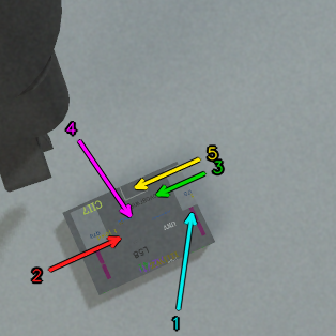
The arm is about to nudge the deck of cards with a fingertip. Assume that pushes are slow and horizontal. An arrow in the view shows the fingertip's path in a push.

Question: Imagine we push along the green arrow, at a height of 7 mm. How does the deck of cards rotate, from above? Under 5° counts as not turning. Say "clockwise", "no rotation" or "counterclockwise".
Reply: counterclockwise
